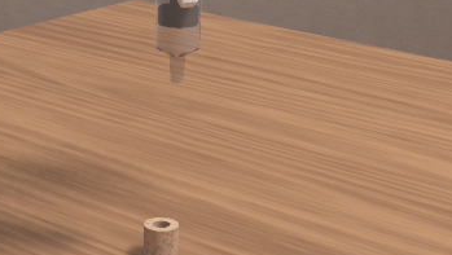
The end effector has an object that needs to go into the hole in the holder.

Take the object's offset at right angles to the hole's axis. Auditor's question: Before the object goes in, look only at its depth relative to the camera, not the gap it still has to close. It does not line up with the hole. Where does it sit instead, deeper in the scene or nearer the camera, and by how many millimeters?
Nearer the camera, 5 mm
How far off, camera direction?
5 mm too close to the camera.
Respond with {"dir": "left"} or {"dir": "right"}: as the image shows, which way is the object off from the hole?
{"dir": "right"}
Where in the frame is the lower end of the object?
(176, 81)
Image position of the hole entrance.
(161, 224)
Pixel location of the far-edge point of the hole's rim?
(161, 220)
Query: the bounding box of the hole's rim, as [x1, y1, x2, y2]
[152, 220, 170, 227]
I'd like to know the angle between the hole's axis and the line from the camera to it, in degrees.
67 degrees
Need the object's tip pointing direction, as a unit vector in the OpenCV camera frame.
[0.01, 0.94, 0.33]
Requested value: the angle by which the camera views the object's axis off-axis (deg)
74 degrees
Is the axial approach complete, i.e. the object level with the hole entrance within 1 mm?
No
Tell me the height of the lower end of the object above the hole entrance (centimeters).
5.9 cm
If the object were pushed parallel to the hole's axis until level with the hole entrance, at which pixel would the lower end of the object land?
(173, 229)
